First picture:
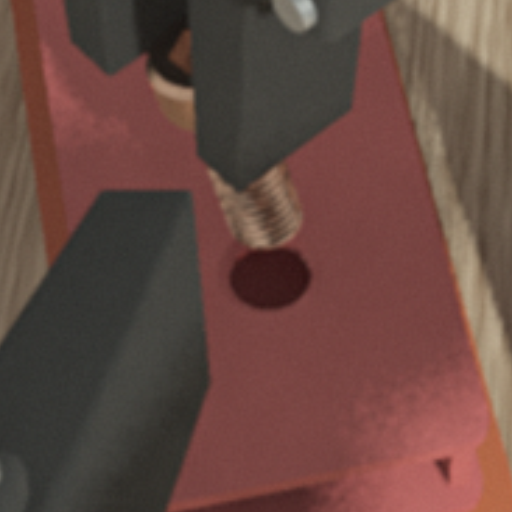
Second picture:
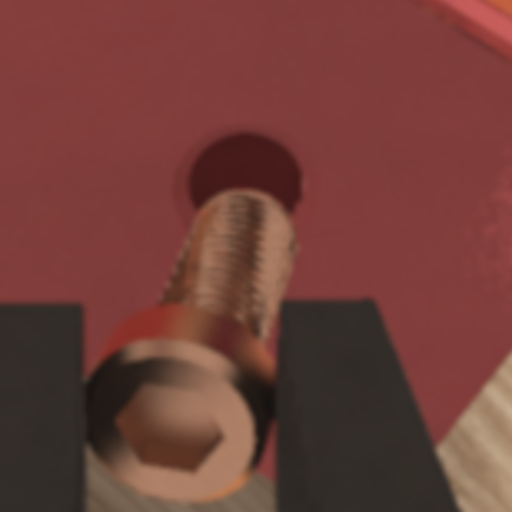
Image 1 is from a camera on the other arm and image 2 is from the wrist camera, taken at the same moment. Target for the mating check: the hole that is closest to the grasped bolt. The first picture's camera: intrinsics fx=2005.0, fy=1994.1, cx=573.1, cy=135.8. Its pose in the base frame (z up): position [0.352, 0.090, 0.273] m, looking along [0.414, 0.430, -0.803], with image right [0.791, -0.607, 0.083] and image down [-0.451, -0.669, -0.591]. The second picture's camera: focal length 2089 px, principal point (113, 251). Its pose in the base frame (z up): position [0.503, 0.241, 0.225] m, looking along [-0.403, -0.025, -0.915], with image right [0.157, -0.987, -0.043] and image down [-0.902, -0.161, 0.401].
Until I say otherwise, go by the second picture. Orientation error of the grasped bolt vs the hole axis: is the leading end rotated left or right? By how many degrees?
right, 11°
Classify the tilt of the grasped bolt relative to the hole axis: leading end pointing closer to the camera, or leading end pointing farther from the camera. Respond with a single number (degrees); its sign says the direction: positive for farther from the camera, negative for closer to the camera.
-4
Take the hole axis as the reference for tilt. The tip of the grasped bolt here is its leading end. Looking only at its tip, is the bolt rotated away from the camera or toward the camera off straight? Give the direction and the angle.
Toward the camera, 4°
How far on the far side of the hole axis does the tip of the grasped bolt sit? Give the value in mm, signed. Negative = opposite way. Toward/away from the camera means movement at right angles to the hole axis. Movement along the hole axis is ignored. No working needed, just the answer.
0
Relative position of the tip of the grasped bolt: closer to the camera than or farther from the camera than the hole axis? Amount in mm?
0 mm
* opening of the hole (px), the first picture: (269, 270)
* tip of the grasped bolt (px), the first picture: (267, 222)
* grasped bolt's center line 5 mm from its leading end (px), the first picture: (259, 199)
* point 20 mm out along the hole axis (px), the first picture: (263, 190)
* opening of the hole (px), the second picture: (245, 191)
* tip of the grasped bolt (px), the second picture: (247, 234)
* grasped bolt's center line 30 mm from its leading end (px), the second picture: (182, 398)
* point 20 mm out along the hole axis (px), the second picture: (249, 273)
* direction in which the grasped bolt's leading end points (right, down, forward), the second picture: [0.23, -0.46, 0.86]
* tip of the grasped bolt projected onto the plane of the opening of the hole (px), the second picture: (245, 188)
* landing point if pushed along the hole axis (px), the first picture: (271, 269)
